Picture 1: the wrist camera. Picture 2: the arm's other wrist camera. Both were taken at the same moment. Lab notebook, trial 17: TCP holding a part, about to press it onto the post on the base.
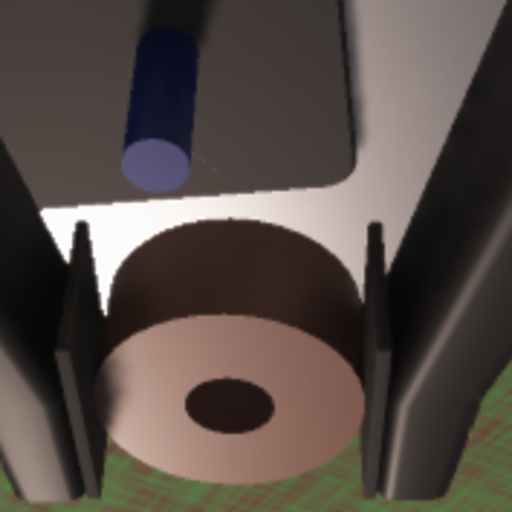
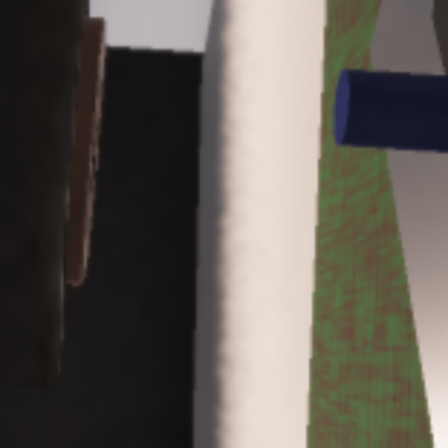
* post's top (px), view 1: (155, 166)
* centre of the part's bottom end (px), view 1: (235, 310)
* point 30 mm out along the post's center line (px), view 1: (138, 330)
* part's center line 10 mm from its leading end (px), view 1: (231, 374)
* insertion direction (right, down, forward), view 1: [-0.02, -0.78, 0.63]
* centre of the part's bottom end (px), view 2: (94, 151)
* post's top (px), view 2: (341, 107)
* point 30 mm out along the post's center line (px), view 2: (92, 89)
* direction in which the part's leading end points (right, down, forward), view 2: [1.00, 0.09, -0.03]
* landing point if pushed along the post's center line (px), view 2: (352, 169)
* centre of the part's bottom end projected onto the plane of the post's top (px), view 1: (241, 151)

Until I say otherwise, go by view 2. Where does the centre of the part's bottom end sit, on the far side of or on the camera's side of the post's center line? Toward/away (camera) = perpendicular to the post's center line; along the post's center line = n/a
camera's side

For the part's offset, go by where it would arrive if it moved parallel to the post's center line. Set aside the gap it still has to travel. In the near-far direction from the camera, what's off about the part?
It's too near the camera.

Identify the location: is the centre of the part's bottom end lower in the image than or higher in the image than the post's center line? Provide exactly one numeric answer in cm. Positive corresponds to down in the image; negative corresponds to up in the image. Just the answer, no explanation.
+0.7

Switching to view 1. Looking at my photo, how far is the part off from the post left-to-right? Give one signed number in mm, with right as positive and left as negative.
+11 mm
